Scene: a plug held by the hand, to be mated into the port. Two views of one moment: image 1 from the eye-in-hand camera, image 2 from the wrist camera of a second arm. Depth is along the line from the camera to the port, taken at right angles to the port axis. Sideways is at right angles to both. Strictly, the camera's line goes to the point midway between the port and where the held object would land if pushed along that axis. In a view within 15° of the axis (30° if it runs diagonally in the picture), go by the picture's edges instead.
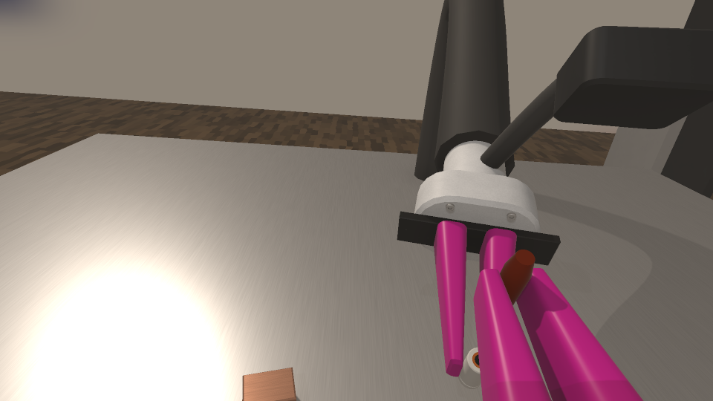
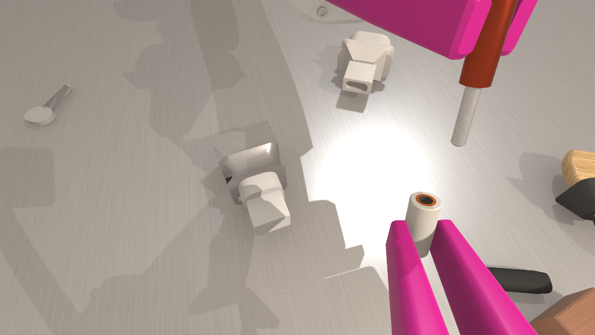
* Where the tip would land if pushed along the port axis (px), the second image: (440, 206)
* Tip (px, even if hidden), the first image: (484, 328)
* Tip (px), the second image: (457, 144)
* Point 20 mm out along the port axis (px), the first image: (492, 342)
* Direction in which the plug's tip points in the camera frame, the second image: [0.02, 0.85, 0.53]
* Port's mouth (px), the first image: (480, 360)
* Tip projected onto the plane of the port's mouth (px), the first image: (471, 350)
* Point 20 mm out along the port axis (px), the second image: (438, 148)
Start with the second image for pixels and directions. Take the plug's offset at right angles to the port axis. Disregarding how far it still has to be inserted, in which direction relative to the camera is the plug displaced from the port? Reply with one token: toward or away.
toward
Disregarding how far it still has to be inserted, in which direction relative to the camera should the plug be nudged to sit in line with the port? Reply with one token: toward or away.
away
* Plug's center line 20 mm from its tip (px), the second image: (476, 75)
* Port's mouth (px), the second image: (425, 200)
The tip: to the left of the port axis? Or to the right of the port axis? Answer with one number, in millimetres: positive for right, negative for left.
4.7
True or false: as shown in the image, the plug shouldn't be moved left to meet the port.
False
